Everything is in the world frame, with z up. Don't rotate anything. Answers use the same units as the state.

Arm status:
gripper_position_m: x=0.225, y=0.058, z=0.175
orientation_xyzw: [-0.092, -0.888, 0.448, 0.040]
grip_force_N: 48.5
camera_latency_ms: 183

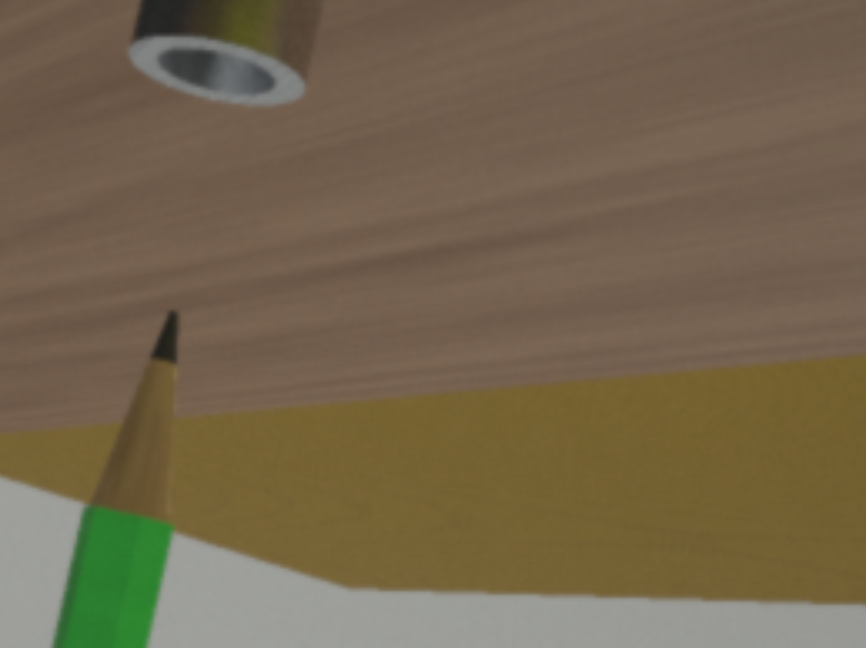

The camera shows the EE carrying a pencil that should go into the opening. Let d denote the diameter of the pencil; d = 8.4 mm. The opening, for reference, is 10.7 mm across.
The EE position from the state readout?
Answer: x=0.225, y=0.058, z=0.175
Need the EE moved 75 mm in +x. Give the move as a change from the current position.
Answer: x=0.075, y=0.000, z=0.000
